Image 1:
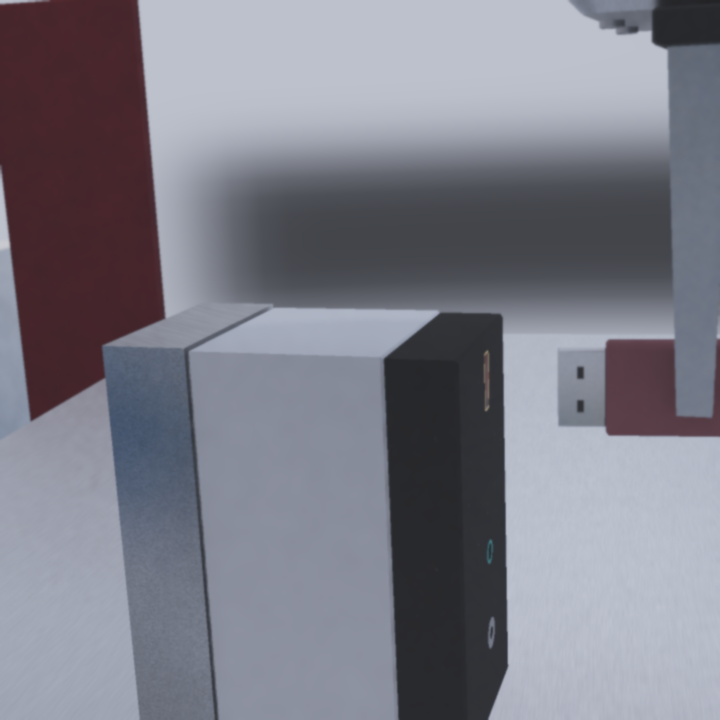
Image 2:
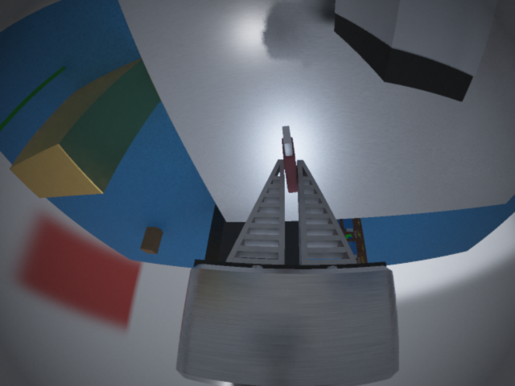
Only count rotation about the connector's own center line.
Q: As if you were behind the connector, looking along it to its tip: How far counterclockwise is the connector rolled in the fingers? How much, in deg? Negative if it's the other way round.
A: -3
